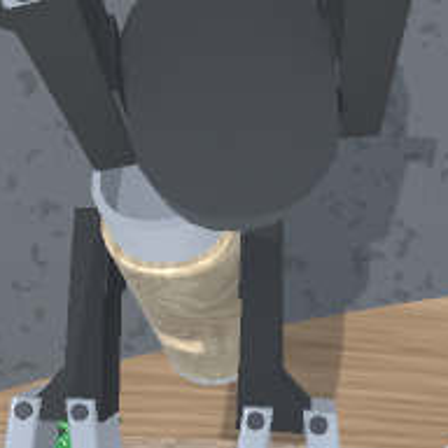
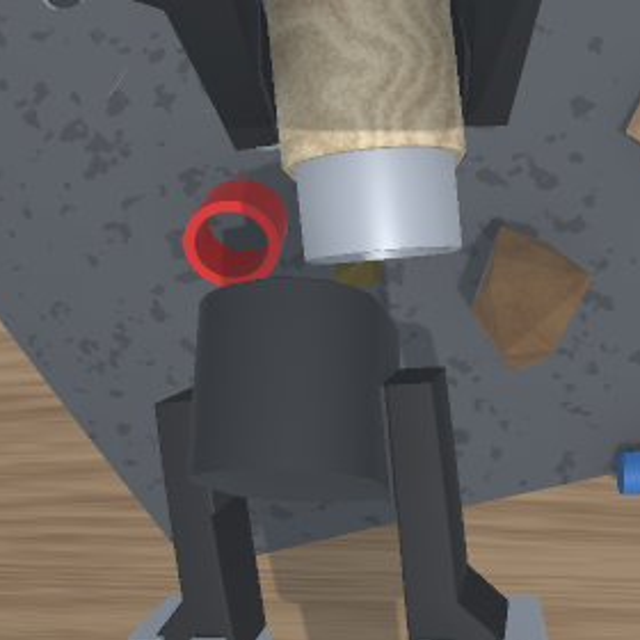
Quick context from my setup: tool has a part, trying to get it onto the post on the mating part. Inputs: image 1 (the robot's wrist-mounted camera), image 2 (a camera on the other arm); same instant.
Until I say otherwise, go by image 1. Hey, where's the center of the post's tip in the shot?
(159, 150)
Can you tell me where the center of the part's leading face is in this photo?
(230, 123)
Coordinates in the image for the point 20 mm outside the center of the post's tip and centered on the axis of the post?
(142, 97)
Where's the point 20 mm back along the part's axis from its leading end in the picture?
(229, 100)
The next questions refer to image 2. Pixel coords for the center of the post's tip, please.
(383, 255)
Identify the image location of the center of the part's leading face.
(303, 322)
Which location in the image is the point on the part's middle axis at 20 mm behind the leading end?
(299, 427)
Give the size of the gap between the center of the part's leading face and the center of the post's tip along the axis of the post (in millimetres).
11.0 mm
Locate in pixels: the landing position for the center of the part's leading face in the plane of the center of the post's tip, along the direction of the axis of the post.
(297, 264)
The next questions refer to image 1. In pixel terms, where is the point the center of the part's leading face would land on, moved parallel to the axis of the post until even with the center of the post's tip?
(234, 151)
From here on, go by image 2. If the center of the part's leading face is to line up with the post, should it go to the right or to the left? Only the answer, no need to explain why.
right
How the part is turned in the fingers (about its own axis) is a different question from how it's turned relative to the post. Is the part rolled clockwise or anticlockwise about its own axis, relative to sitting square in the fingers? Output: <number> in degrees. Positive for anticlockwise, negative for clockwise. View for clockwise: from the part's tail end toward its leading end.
0
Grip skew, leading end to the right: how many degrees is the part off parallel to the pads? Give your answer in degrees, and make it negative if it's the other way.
2
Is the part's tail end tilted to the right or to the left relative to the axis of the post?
left
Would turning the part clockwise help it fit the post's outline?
Yes.
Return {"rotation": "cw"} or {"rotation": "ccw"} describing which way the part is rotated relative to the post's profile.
{"rotation": "ccw"}
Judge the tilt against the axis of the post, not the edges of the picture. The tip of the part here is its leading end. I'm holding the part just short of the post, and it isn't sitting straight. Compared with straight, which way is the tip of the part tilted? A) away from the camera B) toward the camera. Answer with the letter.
A
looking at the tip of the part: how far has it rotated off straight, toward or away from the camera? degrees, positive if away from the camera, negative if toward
+22°
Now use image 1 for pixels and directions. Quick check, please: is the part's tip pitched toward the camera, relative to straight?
No
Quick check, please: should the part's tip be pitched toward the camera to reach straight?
Yes
